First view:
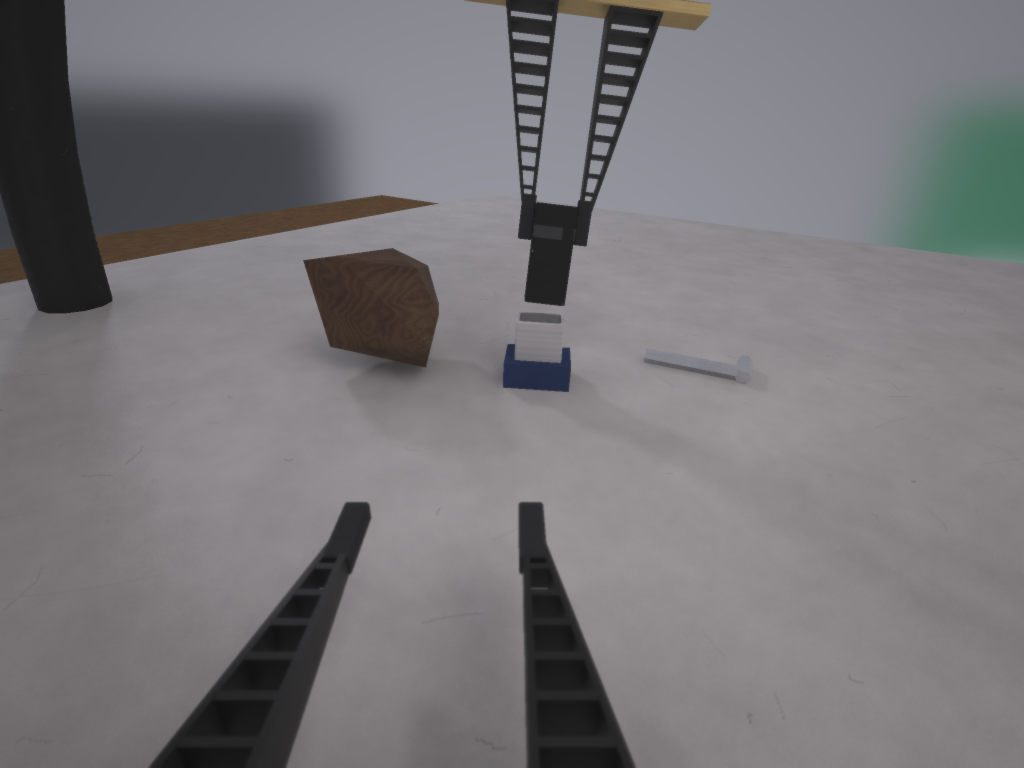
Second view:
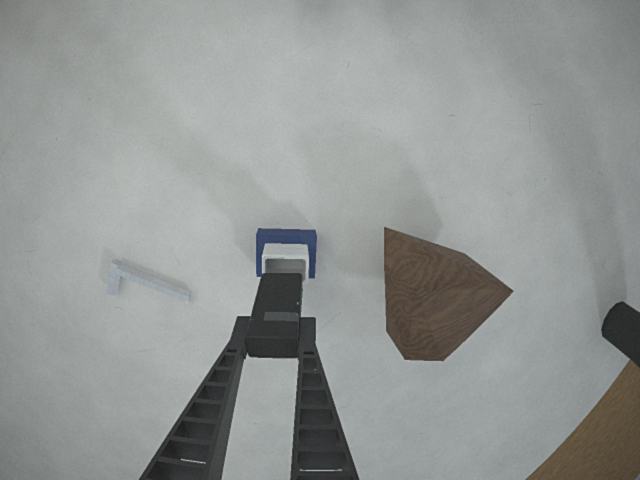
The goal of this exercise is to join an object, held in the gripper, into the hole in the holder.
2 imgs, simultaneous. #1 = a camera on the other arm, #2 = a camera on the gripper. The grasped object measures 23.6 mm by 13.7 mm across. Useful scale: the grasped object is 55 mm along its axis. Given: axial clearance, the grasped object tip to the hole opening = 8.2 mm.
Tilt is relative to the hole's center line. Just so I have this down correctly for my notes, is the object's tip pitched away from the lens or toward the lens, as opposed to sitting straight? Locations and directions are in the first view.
Toward
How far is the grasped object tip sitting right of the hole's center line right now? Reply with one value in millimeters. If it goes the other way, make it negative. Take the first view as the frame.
1.5
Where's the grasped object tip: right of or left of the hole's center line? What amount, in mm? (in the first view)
1.5 mm right
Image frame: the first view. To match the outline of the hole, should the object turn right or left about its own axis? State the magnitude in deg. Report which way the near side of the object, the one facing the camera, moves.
3 deg left
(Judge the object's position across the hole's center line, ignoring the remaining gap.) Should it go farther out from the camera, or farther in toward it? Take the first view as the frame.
Farther in toward the camera, 4.5 mm.
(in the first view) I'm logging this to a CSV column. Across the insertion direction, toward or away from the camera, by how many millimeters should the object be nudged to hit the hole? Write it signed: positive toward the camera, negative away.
4.5
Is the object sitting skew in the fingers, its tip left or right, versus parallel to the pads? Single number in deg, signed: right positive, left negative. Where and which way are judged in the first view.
0
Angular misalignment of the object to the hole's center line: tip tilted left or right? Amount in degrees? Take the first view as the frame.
4 deg left
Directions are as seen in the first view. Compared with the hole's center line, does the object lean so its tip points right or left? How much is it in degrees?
4 deg left
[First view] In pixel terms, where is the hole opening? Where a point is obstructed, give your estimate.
x=540, y=317
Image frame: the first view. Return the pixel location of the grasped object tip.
x=544, y=302
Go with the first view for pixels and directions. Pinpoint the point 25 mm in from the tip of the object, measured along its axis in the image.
x=549, y=259
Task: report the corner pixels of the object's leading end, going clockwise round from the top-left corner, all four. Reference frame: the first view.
x=524, y=298, x=562, y=302, x=563, y=306, x=525, y=301
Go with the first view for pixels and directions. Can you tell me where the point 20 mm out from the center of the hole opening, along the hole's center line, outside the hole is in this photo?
x=542, y=285
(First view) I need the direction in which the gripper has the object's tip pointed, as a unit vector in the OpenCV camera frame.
[-0.11, 0.95, 0.30]
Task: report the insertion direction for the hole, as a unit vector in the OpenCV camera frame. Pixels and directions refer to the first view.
[-0.04, 0.89, 0.46]
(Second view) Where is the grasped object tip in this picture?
x=282, y=282
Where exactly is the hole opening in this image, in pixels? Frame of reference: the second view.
x=285, y=270
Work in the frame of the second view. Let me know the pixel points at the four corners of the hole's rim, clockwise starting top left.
x=264, y=258, x=306, y=259, x=305, y=282, x=264, y=281
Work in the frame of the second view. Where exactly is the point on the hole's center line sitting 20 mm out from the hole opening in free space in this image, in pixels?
x=284, y=283
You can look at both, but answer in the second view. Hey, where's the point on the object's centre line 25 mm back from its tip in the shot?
x=278, y=308
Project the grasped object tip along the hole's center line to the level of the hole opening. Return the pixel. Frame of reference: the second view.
x=282, y=277
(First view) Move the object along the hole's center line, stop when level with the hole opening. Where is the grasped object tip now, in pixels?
x=543, y=315
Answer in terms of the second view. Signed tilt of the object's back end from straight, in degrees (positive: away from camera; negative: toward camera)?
+10°
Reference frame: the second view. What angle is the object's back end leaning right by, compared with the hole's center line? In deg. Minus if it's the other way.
-3
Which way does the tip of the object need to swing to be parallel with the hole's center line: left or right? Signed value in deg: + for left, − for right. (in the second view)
3
